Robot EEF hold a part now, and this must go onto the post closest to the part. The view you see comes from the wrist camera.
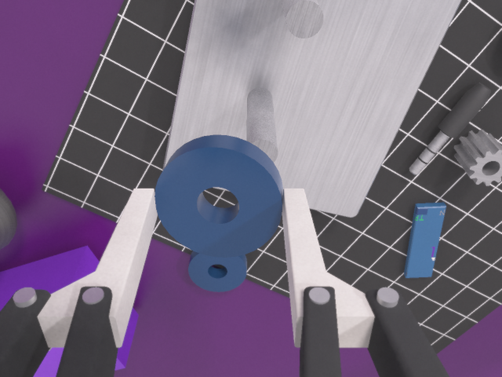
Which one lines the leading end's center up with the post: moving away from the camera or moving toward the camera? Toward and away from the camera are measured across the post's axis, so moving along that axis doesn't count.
away
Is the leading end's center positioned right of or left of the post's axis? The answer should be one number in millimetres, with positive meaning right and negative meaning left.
-14
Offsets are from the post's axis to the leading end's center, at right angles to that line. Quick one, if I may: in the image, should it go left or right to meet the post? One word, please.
right
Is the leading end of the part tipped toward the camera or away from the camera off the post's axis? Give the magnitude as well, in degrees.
away, 4.3°
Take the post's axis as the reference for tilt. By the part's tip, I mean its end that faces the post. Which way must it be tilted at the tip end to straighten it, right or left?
left
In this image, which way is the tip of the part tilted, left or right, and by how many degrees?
Right, 5.4 degrees
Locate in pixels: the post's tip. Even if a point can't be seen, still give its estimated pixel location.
(262, 153)
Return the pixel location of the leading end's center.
(222, 190)
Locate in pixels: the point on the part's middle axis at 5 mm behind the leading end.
(220, 198)
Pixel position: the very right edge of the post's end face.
(277, 153)
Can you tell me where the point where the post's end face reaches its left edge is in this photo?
(246, 153)
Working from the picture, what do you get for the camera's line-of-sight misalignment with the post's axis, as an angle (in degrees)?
29.9°
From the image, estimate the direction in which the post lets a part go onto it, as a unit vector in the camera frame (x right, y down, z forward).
[0.00, -0.55, 0.84]
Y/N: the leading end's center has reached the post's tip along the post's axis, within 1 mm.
no
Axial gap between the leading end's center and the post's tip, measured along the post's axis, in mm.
38 mm
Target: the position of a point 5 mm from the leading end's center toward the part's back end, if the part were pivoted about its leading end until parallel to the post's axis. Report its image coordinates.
(221, 199)
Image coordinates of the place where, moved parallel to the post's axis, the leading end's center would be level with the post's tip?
(227, 135)
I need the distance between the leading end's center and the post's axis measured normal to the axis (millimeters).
16 mm
